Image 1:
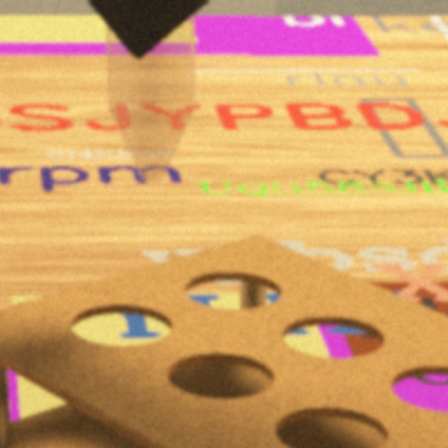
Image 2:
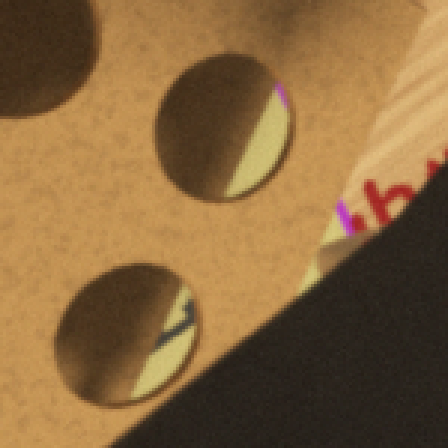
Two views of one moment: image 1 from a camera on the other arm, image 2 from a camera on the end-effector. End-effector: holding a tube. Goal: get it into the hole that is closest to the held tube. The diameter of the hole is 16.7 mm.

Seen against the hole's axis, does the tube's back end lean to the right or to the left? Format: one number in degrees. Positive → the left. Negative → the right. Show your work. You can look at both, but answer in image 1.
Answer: Tip at (152, 178)
20 mm back along its center line: (150, 55)
If it were straight, that would be at (154, 52)
The difference has a component of 3.9 px to the left
At about 6.52 px/mm, that's 3.9 / 6.52 = 0.6 mm
Its back end leans asin(0.6 / 20) = 2° that way, so its tip points to the right
Answer: 2
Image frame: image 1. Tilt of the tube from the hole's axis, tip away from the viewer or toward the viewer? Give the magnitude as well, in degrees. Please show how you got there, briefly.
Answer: Tip at (152, 178)
20 mm back along its center line: (150, 55)
If it were straight, that would be at (154, 52)
The difference has a component of 2.4 px toward the viewer
At about 1.79 px/mm, that's 2.4 / 1.79 = 1.3 mm
Its back end leans asin(1.3 / 20) = 4° that way, so its tip points away from the viewer
Answer: away, 4 deg
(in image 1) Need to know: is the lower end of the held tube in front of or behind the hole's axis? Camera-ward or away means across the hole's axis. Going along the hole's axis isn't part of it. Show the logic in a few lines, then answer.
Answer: Image 1: tip at (152, 178), hole at (121, 324)
Image 2: tip at (329, 258), hole at (227, 129)
Let g be the gap along the axis, d the offset away from image 1's camera, and s the offset to the right in image 1
s ≈ 4.8 mm
In image 1 it looks 23.1 mm out along the axis: 0.92 g + 0.4 d = 23.1
In image 2 it looks 7.4 mm across the axis (down is positive): 0.63 d + 0.78 s = 7.4
Solving: g = 22.6 mm, d = 5.8 mm
Answer: behind
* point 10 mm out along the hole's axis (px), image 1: (121, 266)
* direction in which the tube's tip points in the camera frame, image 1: [-0.01, 0.81, 0.59]
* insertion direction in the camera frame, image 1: [-0.03, 0.85, 0.53]
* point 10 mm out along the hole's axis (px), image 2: (278, 152)
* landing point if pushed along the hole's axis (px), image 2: (209, 196)
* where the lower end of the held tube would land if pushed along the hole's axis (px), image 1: (150, 311)
